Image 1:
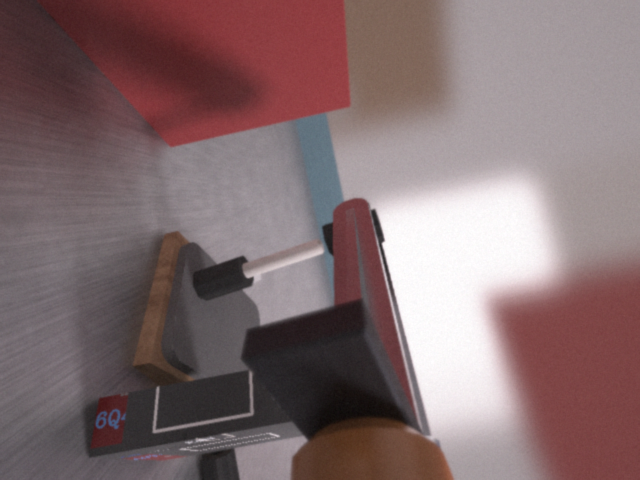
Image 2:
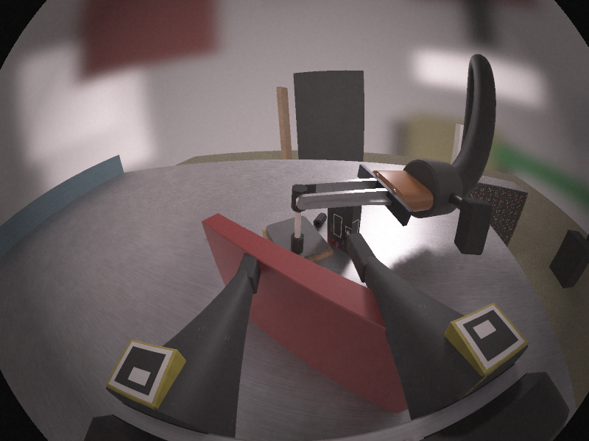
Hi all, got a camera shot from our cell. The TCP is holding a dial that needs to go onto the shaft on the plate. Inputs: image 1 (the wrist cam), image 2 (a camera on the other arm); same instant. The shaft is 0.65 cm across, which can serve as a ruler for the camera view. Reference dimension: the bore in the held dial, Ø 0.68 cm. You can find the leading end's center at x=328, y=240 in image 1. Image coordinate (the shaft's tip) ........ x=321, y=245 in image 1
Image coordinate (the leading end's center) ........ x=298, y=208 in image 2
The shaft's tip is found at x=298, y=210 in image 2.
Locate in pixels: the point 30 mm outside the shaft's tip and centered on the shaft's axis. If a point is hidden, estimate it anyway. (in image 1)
x=391, y=222
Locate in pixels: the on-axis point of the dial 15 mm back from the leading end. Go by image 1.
x=362, y=230
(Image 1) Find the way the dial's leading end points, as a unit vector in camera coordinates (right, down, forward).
[-0.93, 0.29, 0.21]
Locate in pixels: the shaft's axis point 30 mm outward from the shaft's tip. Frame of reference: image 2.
x=298, y=183
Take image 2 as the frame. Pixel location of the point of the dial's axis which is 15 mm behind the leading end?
x=299, y=194
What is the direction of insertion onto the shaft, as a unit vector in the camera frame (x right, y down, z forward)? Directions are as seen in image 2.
[-0.03, 0.77, 0.63]
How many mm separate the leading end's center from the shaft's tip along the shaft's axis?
3.1 mm
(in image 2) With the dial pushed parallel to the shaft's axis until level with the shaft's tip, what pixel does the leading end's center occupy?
x=298, y=210
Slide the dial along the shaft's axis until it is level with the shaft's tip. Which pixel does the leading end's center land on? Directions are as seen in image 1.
x=320, y=243
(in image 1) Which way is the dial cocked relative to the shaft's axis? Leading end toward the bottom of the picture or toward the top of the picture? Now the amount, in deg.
1° up
